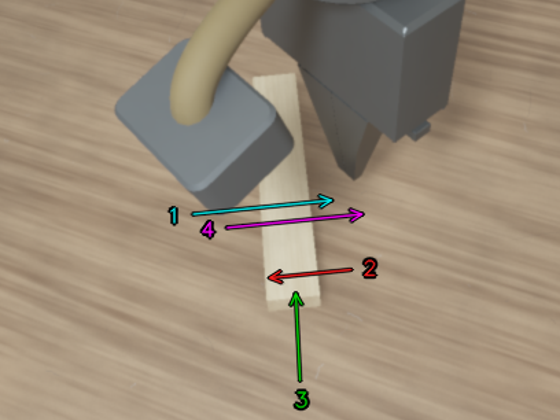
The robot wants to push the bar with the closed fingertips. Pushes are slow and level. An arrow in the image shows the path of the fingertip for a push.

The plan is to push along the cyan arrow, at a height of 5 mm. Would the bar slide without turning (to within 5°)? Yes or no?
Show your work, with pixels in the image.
The push goes from (193, 214) to (331, 200).
In the image, it goes mostly right.
The center of mass is at (283, 180).
The push's line passes below the center of mass.
Pushing right, below the center of mass, turns it counterclockwise.
Answer: No
